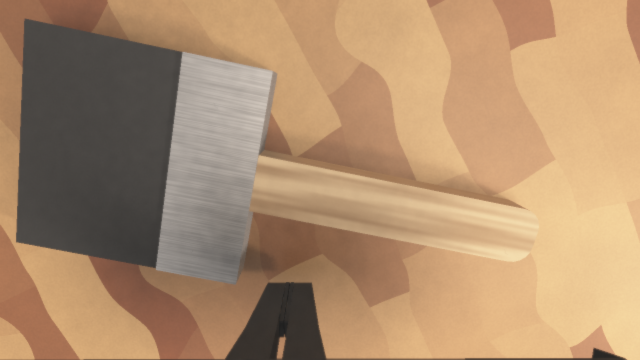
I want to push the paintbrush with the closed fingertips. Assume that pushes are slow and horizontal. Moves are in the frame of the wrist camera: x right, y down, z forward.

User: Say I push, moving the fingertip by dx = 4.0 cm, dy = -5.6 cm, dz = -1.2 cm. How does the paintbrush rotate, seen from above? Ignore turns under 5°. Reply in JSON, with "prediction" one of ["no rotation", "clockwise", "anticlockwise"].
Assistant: {"prediction": "anticlockwise"}

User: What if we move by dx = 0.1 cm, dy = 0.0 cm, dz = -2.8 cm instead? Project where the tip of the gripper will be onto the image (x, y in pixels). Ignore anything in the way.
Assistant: (285, 318)

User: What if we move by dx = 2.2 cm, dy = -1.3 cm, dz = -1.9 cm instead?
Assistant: (358, 263)
